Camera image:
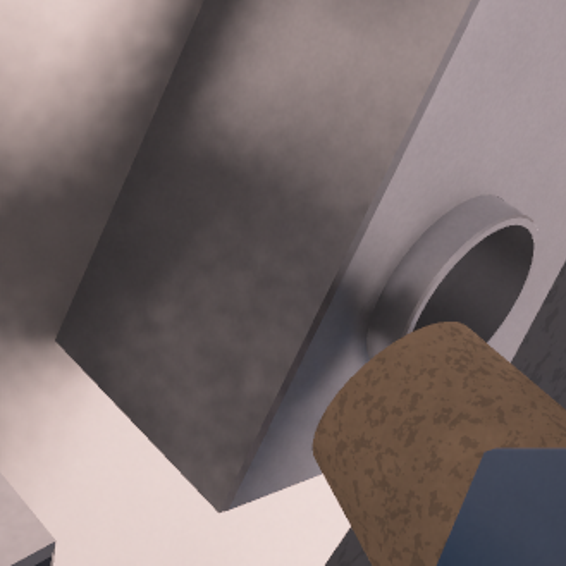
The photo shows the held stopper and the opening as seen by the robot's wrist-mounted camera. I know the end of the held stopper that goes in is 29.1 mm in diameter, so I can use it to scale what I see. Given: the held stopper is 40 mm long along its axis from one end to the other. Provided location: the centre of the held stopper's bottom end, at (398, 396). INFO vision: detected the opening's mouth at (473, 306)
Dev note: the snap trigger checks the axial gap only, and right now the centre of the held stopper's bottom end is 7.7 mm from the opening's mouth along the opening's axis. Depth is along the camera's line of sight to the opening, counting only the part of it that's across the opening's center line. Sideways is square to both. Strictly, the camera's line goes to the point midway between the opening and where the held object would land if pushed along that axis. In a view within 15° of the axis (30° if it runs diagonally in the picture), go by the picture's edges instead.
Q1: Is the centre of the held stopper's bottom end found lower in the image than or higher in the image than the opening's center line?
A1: lower
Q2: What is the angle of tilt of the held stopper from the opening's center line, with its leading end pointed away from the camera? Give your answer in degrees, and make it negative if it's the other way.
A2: 4
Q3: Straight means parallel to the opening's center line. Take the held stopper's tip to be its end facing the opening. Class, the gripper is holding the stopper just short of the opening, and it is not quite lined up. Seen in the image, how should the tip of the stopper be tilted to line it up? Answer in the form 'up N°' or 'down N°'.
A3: down 9°
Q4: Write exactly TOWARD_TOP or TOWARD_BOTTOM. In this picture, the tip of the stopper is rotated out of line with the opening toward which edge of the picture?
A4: TOWARD_TOP
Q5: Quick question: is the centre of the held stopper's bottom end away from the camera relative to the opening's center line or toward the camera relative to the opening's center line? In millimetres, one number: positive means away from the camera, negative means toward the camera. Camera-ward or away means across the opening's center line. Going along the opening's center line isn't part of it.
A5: -19.3
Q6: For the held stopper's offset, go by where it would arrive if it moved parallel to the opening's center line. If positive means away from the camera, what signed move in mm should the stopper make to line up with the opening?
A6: +19.3 mm
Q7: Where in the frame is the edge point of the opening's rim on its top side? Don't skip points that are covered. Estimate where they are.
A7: (530, 232)
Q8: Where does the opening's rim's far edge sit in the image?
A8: (497, 330)
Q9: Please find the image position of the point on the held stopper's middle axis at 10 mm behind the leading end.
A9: (445, 453)
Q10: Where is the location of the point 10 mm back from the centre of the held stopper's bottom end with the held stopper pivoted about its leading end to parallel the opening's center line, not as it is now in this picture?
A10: (455, 444)
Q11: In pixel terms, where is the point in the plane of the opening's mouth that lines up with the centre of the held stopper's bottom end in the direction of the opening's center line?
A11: (357, 362)
